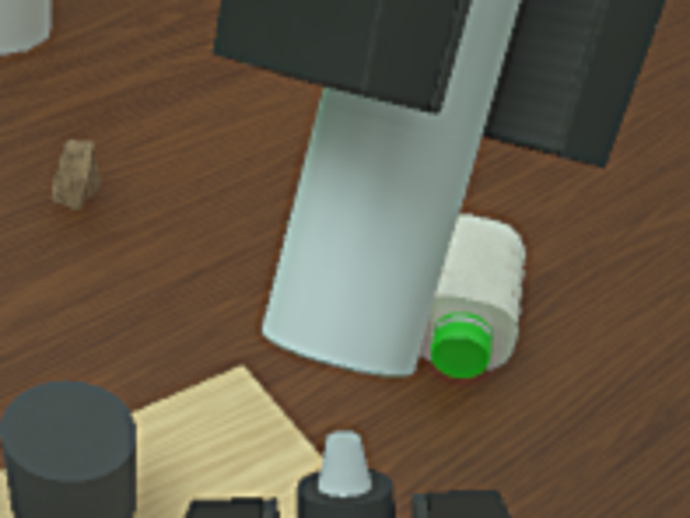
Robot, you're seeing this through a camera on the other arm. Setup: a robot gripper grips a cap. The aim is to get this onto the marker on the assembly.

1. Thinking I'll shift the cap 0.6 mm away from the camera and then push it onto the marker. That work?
Not yet. That move goes the wrong way. Tilt the cap's back end 17 deg left and 7 deg towards the camera, pivoting on its leading end. Move the cap 0.6 mm towards the camera. Then slide it straight on.
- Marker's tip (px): x=343, y=437
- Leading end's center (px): x=337, y=352
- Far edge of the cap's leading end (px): x=335, y=338
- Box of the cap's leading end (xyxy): [261, 328, 413, 377]
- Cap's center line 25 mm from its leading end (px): x=399, y=123
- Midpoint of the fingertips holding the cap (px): x=417, y=114
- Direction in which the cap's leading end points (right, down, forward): [-0.27, 0.94, 0.22]

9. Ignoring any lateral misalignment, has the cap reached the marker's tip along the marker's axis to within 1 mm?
No
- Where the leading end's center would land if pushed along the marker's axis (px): x=340, y=436
